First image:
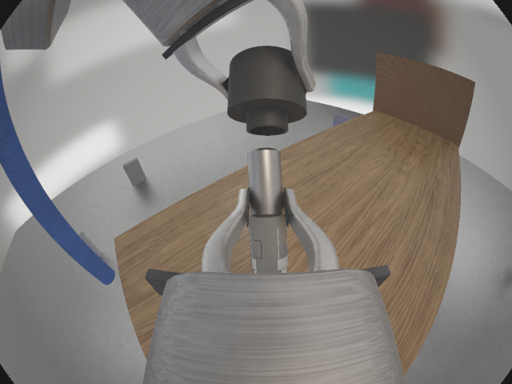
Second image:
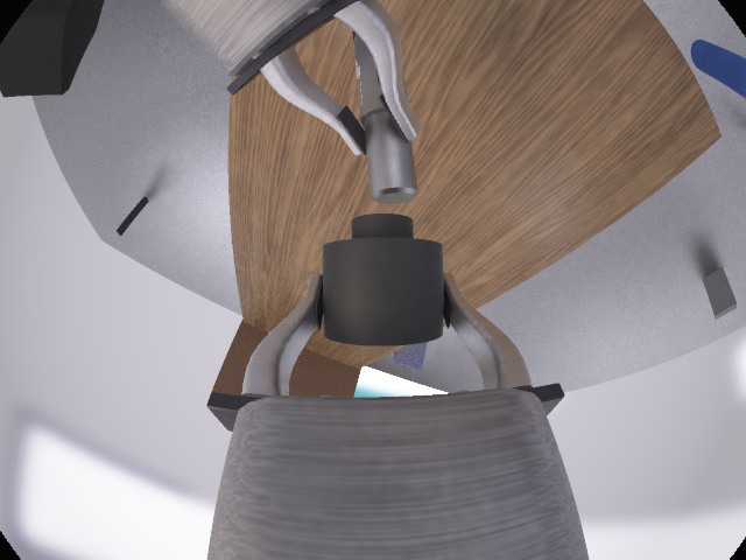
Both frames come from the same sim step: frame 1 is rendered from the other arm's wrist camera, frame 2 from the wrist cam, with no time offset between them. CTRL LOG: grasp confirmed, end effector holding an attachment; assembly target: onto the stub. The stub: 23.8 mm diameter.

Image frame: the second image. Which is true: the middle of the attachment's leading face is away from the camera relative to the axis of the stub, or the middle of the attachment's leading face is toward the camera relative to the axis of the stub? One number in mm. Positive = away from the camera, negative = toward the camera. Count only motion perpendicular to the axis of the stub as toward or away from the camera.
-6.1

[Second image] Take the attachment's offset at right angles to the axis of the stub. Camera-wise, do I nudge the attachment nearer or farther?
farther

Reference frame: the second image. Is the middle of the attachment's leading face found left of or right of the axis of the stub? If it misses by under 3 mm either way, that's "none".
Left

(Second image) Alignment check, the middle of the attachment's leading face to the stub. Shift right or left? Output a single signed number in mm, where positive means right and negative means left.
7.0

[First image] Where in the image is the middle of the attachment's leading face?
x=267, y=131

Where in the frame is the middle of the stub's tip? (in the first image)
x=263, y=150

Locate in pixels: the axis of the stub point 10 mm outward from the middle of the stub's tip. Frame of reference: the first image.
x=262, y=137

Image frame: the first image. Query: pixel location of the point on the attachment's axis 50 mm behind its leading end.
x=266, y=69

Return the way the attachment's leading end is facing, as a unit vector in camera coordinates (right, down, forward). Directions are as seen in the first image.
[0.00, 1.00, 0.09]

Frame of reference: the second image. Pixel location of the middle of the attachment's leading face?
x=382, y=220

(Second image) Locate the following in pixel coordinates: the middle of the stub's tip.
x=394, y=198

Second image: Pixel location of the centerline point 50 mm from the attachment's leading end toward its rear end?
x=383, y=328

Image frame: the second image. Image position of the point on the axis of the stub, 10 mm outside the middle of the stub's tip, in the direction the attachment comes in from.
x=396, y=218

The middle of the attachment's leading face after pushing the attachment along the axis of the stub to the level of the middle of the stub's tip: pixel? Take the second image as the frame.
x=380, y=196

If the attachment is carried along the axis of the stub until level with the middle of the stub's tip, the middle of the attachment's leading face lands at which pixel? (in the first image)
x=268, y=147

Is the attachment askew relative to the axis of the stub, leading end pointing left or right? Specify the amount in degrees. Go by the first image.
Left, 3.2 degrees

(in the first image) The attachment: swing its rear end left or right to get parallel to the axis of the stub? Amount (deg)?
Left, 3.2 degrees

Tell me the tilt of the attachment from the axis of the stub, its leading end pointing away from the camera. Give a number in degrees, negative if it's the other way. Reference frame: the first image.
3.2
